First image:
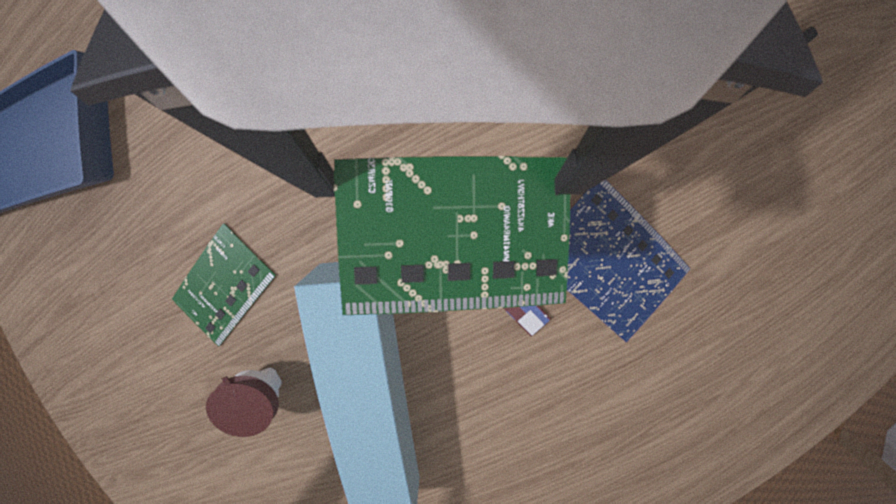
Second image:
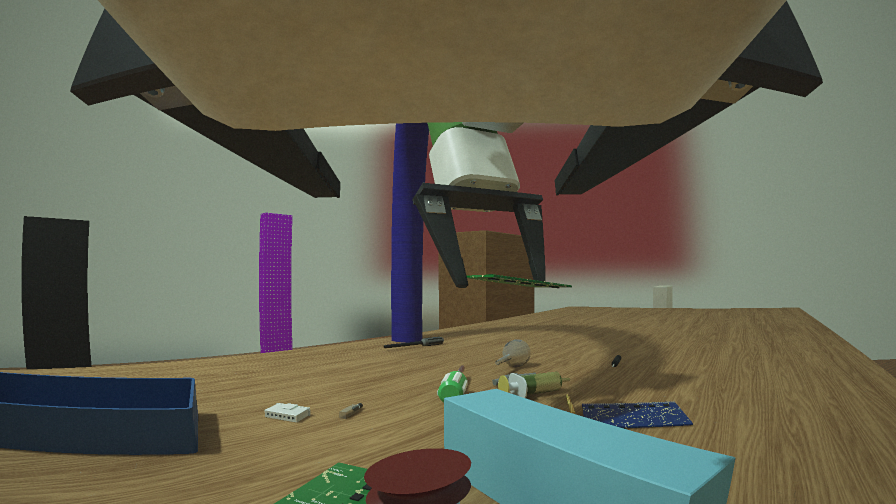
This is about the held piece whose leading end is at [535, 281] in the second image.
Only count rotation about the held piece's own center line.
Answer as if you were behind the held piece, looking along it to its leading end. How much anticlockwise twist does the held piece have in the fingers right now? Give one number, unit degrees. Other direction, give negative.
7
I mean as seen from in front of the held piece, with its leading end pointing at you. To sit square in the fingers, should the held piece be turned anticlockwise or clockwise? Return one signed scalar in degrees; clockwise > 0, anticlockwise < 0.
-7
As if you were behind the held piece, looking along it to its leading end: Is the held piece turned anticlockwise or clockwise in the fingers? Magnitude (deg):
7° anticlockwise
